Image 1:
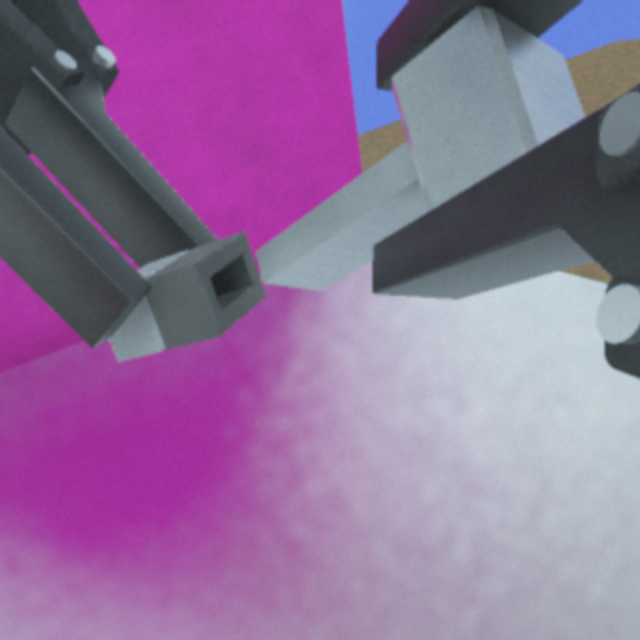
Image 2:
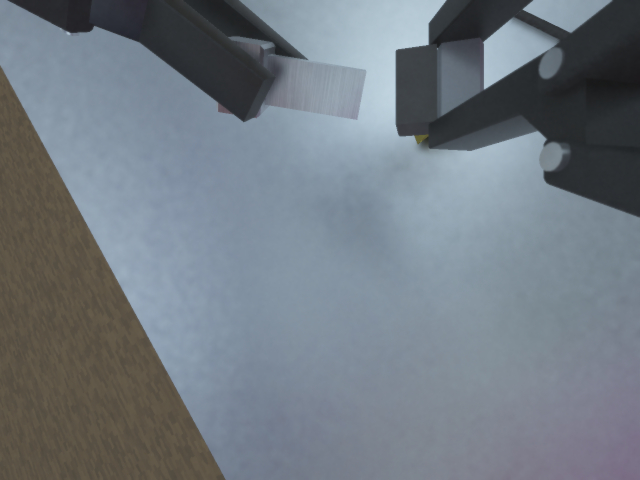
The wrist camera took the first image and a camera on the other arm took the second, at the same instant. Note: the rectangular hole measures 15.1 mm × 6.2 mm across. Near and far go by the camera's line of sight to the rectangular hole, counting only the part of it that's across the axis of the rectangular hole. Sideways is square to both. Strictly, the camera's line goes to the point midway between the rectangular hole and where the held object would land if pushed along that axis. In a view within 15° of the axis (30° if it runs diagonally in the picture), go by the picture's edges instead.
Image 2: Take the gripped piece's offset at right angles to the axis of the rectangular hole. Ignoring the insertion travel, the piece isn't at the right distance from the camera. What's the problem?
It's too far from the camera.

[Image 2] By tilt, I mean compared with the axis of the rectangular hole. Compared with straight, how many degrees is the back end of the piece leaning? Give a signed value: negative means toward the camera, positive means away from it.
-12.7°

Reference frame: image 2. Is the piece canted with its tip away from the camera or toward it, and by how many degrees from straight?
Tip away from the camera, 12.7°

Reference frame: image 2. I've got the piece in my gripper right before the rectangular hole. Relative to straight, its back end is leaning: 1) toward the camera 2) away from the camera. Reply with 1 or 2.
1

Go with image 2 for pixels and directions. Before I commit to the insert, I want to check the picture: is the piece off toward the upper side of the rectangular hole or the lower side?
It's off toward the upper side in the picture.

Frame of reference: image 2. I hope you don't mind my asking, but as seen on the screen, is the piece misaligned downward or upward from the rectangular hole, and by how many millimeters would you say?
Upward, 1.3 mm

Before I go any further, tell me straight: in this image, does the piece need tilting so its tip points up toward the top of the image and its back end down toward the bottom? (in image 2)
Yes

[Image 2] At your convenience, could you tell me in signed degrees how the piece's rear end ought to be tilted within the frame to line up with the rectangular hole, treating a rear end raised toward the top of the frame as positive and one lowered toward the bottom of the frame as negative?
-14.6°

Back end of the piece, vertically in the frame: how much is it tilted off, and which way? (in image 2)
14.6°, up
